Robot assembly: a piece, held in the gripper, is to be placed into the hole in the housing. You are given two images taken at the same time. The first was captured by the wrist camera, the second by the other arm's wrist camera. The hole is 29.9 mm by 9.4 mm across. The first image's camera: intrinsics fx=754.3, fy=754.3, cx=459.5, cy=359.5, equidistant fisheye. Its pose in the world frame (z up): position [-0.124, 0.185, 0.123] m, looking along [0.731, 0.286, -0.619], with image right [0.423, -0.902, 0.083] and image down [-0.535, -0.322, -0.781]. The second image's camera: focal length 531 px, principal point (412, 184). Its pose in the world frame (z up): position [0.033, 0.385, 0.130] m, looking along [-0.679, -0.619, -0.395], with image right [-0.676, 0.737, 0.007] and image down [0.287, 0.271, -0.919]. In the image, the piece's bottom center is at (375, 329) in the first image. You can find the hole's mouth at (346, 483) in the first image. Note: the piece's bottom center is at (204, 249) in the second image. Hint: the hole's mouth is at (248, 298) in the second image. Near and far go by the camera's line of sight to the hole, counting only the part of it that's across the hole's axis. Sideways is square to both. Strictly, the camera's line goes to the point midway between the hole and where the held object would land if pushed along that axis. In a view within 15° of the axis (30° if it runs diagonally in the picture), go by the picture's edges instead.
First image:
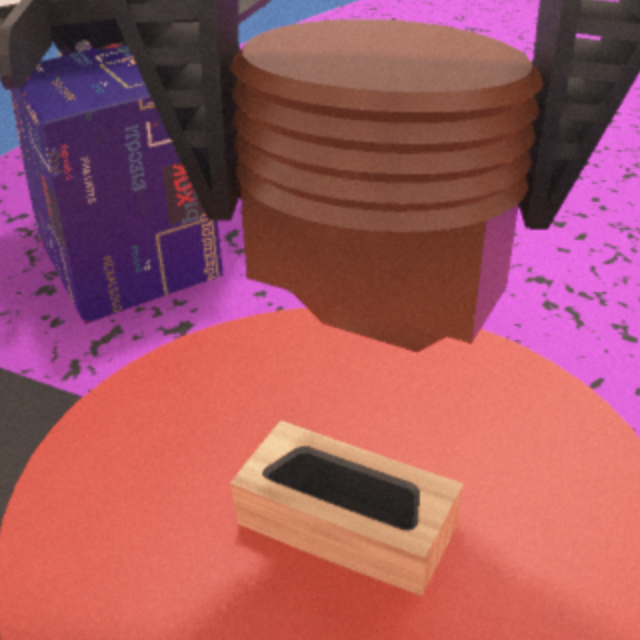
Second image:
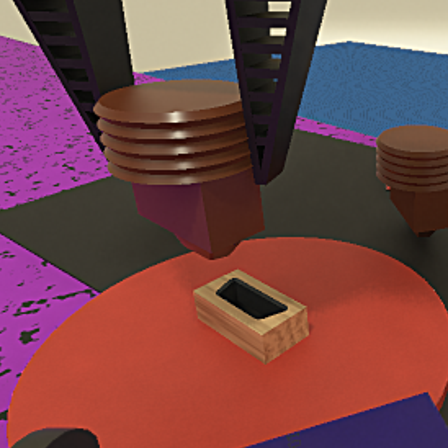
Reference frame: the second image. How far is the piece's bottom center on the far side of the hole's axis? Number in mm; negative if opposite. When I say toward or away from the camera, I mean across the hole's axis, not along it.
-7
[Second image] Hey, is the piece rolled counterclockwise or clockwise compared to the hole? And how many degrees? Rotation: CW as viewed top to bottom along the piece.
0.0°
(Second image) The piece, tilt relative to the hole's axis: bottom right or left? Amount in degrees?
0.2° right
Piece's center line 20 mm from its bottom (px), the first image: (378, 229)
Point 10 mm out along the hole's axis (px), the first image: (345, 446)
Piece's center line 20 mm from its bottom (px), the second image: (194, 191)
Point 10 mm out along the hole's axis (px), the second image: (245, 275)
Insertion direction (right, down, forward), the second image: [-0.01, 0.92, 0.39]
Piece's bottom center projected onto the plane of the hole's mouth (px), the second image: (216, 318)
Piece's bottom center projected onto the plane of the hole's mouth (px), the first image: (373, 437)
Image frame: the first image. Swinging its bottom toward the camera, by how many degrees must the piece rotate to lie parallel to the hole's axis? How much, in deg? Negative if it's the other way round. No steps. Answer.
0.1
